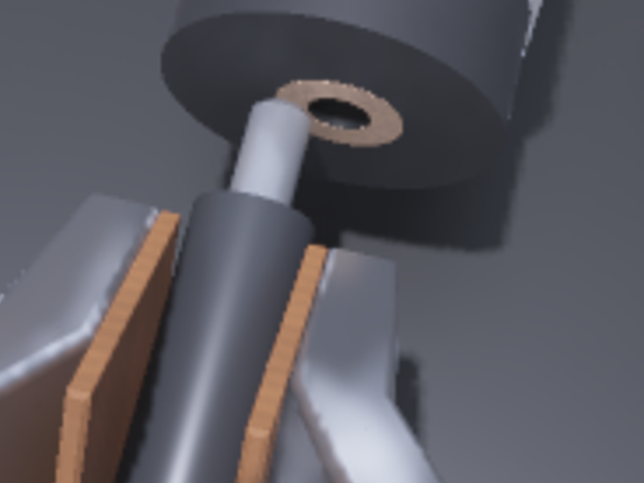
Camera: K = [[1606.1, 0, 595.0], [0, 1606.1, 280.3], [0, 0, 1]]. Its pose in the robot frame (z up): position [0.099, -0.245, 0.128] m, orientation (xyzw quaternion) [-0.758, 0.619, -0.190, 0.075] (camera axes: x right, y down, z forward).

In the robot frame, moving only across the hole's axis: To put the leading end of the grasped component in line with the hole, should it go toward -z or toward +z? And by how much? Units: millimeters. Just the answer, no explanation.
-z, 0.6 mm
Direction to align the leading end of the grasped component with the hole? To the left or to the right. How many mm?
right, 4.9 mm
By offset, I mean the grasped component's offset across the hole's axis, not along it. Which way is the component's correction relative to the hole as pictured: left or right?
Right
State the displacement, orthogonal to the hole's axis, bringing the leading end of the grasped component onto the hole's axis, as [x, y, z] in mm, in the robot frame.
[0.0, -4.8, -0.6]
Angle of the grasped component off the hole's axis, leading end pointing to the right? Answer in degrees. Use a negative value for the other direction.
0
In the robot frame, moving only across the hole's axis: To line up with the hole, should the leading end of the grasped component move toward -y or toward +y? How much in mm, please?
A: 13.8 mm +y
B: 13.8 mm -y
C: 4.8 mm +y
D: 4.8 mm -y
D
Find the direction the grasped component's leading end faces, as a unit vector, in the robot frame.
[1.00, 0.00, 0.00]
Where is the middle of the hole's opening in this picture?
(339, 113)
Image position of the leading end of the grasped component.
(284, 109)
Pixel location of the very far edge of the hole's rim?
(335, 127)
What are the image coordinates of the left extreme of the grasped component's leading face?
(263, 103)
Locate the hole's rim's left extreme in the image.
(307, 105)
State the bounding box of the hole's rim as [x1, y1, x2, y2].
[307, 97, 371, 129]
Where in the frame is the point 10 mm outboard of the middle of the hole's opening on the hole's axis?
(314, 211)
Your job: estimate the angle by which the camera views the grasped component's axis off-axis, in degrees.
64°
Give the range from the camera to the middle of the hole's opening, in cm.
14.9 cm
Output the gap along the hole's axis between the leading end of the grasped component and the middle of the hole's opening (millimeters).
1.2 mm
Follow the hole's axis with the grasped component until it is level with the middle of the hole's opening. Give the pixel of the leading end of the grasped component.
(287, 98)
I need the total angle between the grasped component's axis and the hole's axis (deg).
0°
